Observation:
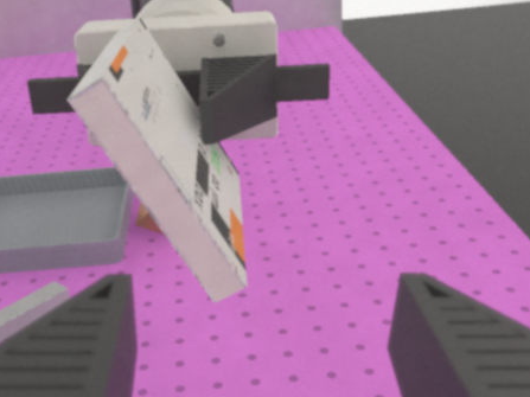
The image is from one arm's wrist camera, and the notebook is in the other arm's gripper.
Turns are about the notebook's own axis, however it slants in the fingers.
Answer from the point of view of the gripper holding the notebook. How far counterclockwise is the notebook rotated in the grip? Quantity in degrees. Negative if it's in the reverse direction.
-29
